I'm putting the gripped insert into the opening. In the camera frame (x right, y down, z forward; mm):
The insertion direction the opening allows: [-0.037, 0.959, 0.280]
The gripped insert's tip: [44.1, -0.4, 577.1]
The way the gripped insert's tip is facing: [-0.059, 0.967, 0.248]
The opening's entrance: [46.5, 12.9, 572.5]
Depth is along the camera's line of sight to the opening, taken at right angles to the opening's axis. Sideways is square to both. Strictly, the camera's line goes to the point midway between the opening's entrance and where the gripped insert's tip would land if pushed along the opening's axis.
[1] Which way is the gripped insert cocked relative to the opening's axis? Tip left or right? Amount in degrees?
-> Left, 1°
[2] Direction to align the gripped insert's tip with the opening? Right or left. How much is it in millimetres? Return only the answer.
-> Right, 3.5 mm
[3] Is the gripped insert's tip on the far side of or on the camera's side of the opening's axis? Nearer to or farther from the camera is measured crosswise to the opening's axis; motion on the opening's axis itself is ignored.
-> Far side
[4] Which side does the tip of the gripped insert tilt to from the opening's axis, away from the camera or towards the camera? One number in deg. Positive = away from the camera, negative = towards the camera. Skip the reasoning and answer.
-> -2
